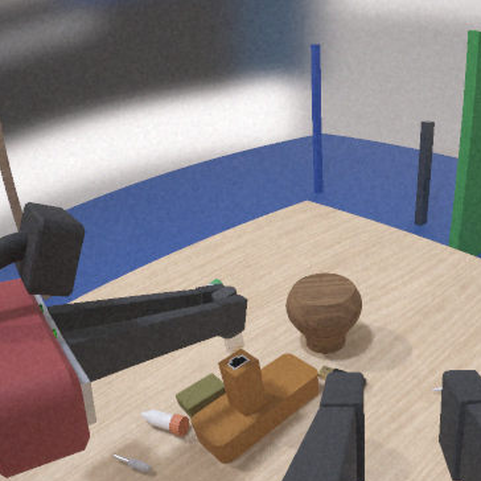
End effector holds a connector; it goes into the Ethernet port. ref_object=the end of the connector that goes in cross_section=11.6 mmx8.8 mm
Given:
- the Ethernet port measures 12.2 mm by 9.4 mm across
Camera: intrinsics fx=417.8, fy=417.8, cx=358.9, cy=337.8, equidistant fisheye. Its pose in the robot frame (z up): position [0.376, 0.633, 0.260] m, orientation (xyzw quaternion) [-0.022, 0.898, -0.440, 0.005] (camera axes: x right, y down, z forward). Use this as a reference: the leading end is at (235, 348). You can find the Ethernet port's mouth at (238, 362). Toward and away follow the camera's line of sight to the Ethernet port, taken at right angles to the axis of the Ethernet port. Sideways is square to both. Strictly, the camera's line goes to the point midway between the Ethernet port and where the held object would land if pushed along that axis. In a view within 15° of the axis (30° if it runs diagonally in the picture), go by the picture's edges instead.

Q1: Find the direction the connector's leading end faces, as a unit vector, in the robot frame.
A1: [0.00, 0.00, -1.00]
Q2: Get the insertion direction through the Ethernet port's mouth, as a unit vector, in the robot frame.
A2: [0.00, 0.00, -1.00]
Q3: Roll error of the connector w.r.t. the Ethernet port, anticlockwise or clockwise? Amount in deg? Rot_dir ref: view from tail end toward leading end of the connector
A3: Unclear from this view: probably between 23 degrees clockwise and 8 degrees anticlockwise. A closer look or another angle would help.
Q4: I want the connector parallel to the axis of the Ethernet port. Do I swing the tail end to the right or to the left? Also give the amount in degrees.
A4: 0 degrees
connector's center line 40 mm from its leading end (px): (225, 301)
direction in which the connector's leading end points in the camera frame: [-0.01, 0.79, 0.61]
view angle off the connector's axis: 52 degrees
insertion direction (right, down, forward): [-0.01, 0.79, 0.61]
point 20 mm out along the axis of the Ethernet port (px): (233, 340)
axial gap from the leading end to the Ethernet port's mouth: 13 mm
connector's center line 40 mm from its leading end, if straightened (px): (225, 301)
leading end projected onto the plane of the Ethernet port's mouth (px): (238, 362)
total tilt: 0 degrees
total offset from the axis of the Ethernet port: 0 mm
